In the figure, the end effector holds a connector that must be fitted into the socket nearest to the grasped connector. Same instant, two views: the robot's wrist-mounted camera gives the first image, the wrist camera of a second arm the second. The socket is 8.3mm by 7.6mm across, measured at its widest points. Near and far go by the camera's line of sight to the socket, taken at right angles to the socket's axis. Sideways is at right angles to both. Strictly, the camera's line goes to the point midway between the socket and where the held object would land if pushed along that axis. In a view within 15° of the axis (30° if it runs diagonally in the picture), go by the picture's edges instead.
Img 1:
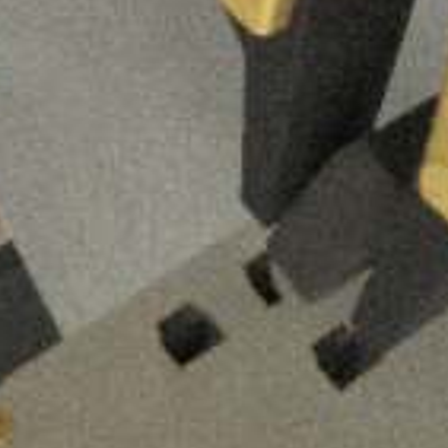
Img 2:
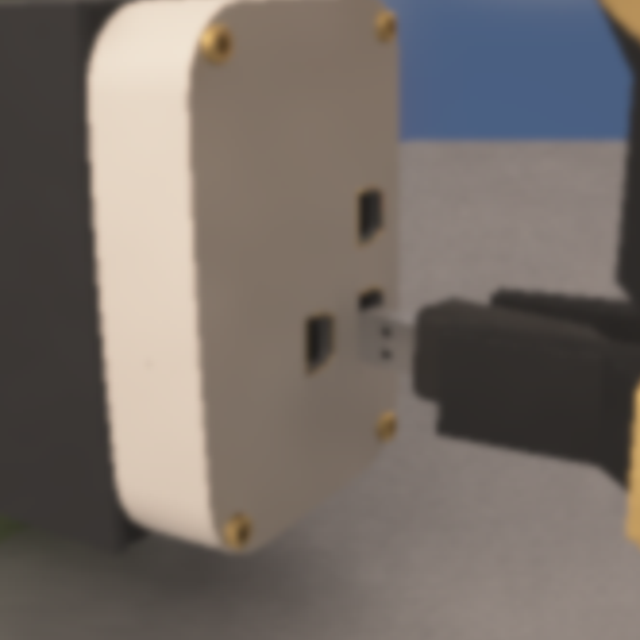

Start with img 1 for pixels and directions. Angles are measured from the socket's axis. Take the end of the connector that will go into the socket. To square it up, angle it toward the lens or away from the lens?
Toward the lens

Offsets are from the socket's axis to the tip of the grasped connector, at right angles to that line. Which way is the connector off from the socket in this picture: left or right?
right

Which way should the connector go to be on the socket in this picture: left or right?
left

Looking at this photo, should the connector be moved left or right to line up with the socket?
It should be moved left.

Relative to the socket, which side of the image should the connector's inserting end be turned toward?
Right

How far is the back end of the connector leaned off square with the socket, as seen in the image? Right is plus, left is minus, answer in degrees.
9°

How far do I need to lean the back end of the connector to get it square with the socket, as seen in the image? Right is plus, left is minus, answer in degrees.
-9°
